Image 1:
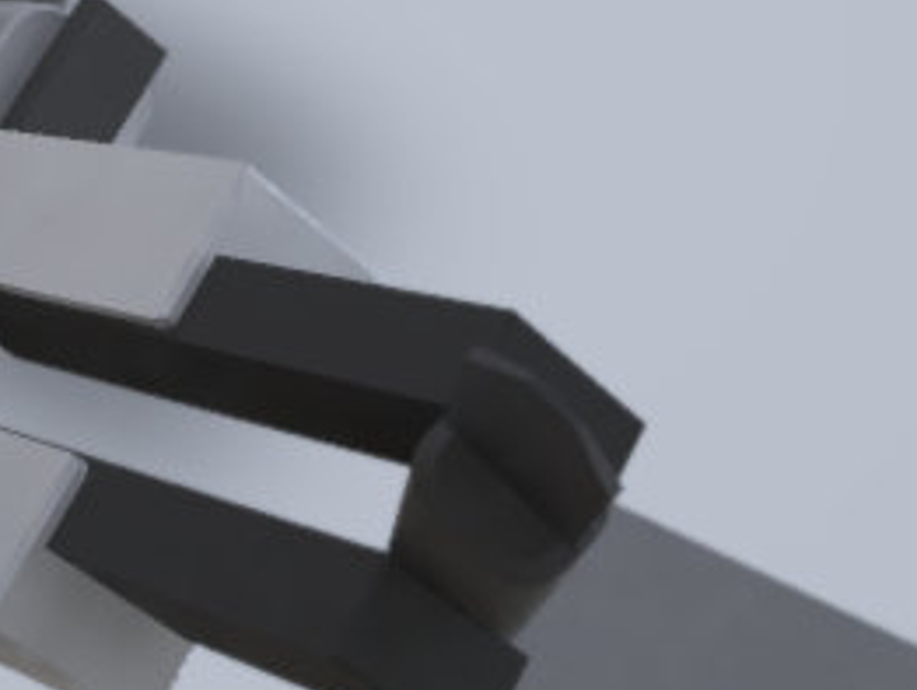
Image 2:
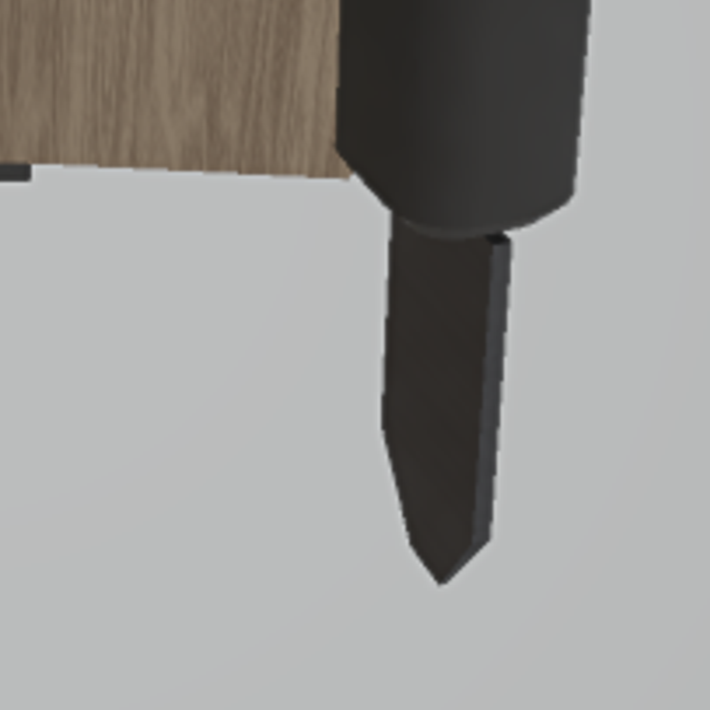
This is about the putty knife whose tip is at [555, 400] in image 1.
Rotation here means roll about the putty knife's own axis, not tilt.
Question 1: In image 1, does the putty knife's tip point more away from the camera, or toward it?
Toward

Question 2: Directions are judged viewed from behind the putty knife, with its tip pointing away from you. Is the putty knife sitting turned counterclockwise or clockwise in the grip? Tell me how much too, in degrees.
17° counterclockwise

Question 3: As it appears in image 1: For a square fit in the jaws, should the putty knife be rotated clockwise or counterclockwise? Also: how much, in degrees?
17° counterclockwise

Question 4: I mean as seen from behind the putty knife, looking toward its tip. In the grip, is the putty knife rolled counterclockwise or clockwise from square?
Counterclockwise

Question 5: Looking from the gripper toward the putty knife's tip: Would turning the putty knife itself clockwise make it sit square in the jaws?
Yes
